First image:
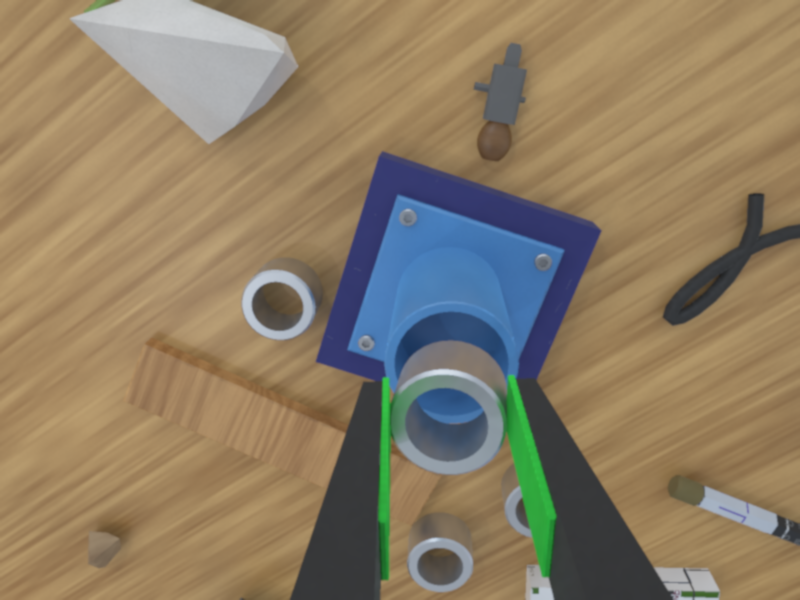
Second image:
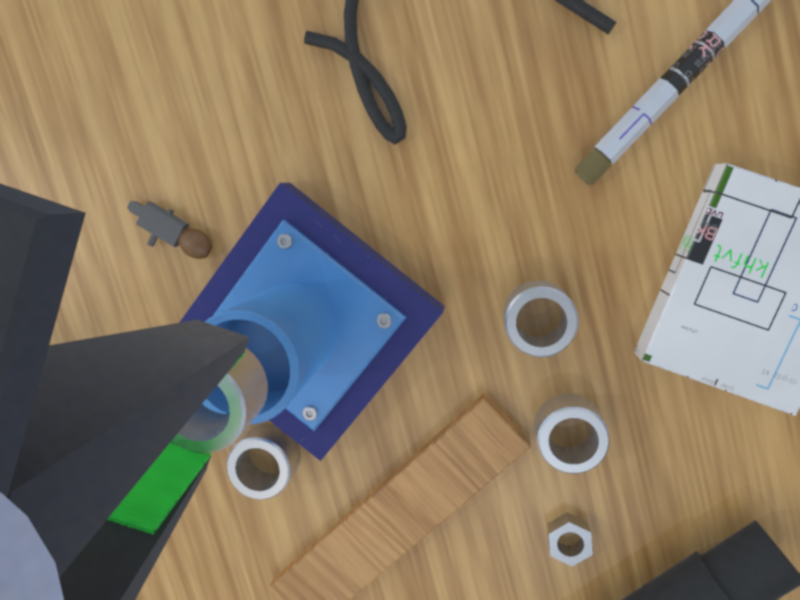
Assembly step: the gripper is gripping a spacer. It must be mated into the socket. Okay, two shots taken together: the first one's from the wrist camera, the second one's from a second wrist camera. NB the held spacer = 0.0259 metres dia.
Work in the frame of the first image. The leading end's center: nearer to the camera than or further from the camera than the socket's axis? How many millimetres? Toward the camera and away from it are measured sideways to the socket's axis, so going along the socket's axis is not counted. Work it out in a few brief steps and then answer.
The first image: leading end at [452, 390], socket at [451, 365]
The second image: leading end at [222, 383], socket at [241, 368]
Let g be the gap along the axis, d the offset away from the first image's camera, and s the offset to the right in the first image
s ≈ 0.0 mm
In the first image it looks 6.1 mm out along the axis: 0.42 g + 0.91 d = 6.1
In the second image it looks 6.4 mm out along the axis: 0.43 g - 0.52 d - 0.74 s = 6.4
Solving: g = 14.8 mm, d = -0.1 mm
Final answer: 0.1 mm nearer
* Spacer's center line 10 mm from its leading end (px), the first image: [448, 410]
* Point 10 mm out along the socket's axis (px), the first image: [451, 382]
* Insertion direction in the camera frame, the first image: [0.06, -0.33, 0.94]
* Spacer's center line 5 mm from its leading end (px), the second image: [214, 390]
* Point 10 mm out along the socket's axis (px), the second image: [228, 378]
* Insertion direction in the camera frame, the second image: [0.12, -0.17, 0.98]
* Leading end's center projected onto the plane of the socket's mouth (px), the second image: [241, 368]
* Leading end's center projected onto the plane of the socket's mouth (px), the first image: [451, 364]
